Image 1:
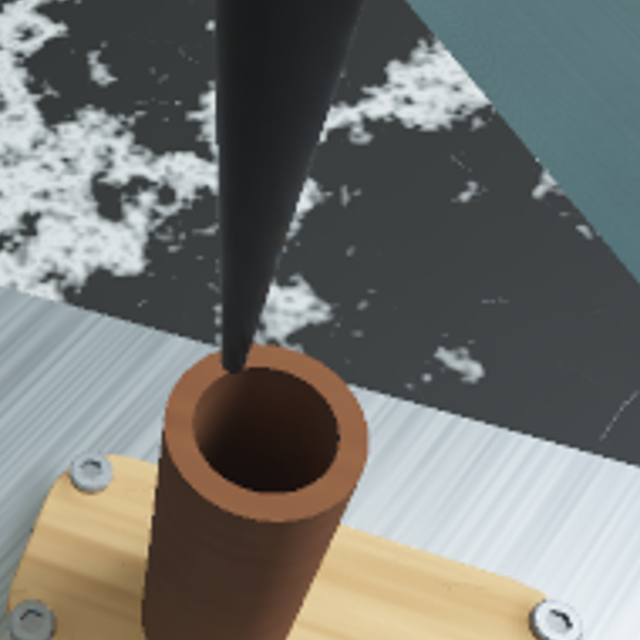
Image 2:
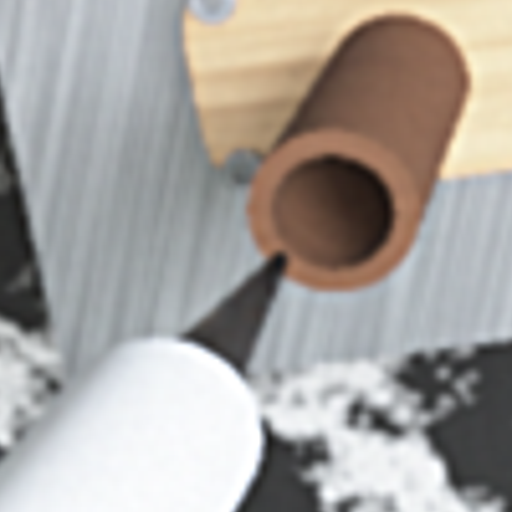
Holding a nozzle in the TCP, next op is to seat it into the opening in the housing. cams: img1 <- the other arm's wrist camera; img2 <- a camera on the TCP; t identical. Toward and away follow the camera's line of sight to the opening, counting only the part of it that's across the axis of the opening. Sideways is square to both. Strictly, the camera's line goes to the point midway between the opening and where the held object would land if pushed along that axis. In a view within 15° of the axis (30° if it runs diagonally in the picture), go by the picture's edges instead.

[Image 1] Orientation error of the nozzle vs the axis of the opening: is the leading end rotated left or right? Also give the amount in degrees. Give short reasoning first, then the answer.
Leading end at (232, 364)
30 mm back along its center line: (267, 130)
If it were straight, that would be at (278, 143)
The difference has a component of 13.7 px left
At about 13.95 px/mm, that's 13.7 / 13.95 = 1.0 mm
Its rear end leans asin(1.0 / 30) = 2° that way, so its leading end points right
=> right, 2°
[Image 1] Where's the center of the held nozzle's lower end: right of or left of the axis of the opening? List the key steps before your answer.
Leading end at (232, 364), opening at (265, 428)
Gap along the axis ≈ 11.5 mm
Pushed straight in, it lands at (220, 423)
Its miss has a component of 44.5 px left
Scale that way ≈ 9.92 px/mm
Offset = 44.5 / 9.92 = 4.5 mm
=> left
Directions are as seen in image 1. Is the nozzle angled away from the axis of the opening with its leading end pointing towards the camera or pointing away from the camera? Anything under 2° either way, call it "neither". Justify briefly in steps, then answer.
If it were straight, the nozzle would be seen about 33° from end-on
It's seen about 36° from end-on
Its rear end leans 36 - 33 = 3° away from the camera, so its leading end points towards the camera
=> towards
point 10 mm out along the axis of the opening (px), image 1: (279, 377)
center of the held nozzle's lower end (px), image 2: (280, 260)
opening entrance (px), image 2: (333, 212)
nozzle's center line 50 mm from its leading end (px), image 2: (155, 438)
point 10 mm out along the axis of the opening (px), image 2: (319, 241)
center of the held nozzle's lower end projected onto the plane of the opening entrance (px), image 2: (298, 225)
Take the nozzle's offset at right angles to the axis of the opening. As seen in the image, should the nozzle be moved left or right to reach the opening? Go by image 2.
Right
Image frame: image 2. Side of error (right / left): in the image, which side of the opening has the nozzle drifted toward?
Left
